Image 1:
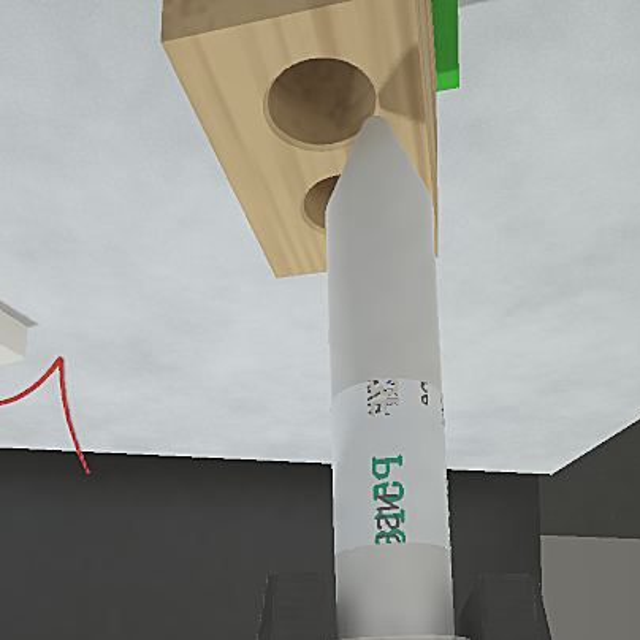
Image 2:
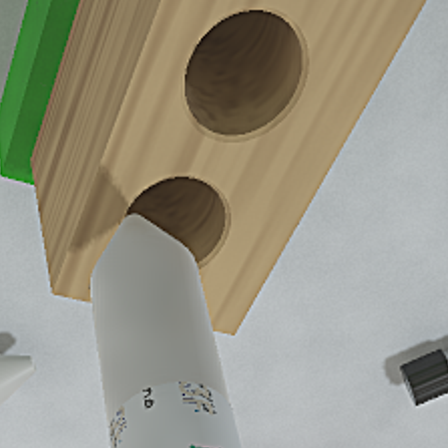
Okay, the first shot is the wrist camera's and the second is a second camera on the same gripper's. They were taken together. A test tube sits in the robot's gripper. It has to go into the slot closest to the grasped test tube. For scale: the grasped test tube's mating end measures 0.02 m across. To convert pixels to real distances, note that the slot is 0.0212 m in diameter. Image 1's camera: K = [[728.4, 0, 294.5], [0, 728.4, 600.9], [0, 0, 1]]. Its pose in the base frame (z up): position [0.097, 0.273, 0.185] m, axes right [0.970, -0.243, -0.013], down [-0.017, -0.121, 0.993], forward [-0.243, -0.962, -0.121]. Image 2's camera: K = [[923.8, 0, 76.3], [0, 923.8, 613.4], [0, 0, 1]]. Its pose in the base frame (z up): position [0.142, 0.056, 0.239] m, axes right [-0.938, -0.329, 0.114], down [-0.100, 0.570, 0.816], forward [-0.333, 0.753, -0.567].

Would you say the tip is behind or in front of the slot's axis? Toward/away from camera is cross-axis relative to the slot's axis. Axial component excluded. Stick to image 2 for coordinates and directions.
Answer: In front
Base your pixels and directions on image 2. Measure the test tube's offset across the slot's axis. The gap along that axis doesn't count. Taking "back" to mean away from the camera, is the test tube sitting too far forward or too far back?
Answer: too far forward
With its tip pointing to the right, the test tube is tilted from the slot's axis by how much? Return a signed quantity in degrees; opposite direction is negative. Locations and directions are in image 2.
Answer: 2.3
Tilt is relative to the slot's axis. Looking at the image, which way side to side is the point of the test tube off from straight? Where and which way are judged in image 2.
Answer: Right
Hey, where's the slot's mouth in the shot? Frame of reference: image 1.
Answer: [321, 108]
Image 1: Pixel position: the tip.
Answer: [375, 126]
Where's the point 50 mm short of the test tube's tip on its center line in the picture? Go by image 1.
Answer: [384, 371]
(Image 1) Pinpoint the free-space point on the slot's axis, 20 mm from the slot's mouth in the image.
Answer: [320, 203]
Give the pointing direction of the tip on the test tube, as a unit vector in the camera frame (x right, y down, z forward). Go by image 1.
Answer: [-0.02, -0.99, 0.15]
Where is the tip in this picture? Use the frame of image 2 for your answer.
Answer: [133, 226]
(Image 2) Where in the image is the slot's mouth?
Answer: [174, 229]
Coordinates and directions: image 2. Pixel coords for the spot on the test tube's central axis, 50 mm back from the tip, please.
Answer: [166, 404]
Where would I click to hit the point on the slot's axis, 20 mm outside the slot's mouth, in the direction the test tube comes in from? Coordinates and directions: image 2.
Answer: [192, 290]
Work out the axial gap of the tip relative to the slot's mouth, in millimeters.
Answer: 5 mm
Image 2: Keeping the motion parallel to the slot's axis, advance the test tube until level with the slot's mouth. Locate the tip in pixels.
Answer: [129, 211]
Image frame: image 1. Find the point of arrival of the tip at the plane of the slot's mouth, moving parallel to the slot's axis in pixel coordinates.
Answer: [375, 103]
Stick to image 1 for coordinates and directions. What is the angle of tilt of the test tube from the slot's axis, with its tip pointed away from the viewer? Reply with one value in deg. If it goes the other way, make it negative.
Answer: 1.3
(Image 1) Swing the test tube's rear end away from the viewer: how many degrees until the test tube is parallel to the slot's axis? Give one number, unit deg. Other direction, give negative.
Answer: 1.3
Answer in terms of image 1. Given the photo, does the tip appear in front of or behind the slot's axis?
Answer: In front
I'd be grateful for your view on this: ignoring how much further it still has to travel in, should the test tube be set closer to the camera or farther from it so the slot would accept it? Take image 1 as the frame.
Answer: farther
